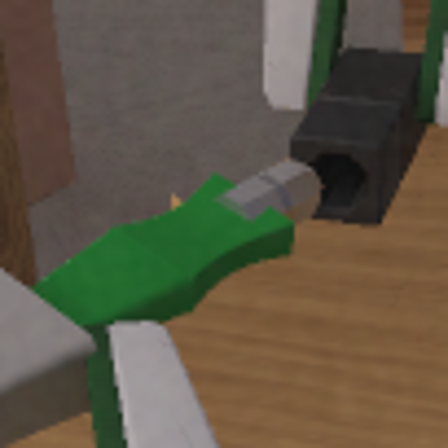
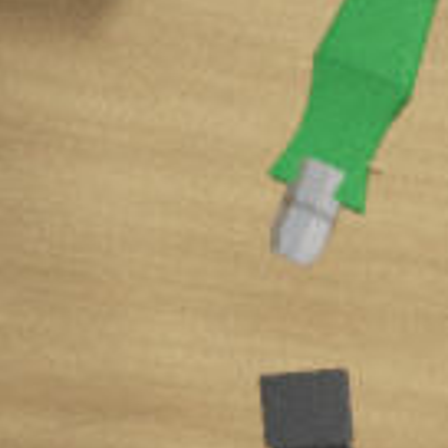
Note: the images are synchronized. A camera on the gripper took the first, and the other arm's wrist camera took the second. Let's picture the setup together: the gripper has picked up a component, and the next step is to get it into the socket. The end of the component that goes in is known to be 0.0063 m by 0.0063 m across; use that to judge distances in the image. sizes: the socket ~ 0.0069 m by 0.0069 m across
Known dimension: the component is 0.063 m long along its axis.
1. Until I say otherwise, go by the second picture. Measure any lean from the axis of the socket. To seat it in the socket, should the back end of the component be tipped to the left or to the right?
left

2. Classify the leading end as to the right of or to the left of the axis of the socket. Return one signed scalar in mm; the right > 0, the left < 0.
-0.6

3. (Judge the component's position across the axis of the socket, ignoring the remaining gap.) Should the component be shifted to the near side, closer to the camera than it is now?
No

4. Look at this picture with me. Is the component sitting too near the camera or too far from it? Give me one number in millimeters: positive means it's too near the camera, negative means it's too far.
+7.0 mm
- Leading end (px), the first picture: (305, 183)
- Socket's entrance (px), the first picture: (335, 182)
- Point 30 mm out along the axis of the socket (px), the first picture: (255, 330)
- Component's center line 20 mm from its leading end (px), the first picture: (164, 262)
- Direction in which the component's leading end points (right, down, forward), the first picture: [0.76, -0.46, 0.46]
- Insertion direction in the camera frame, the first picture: [0.38, -0.60, 0.70]
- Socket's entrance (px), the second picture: (304, 371)
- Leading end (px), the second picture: (289, 259)
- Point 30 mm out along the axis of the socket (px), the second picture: (281, 116)
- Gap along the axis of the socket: 12.7 mm
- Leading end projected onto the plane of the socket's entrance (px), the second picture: (299, 370)
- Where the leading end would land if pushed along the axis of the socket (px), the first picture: (338, 126)

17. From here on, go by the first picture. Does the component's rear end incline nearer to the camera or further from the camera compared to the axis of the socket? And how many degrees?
12.6° further

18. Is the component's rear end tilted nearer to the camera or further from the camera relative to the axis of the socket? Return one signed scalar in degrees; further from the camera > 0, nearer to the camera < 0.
12.6
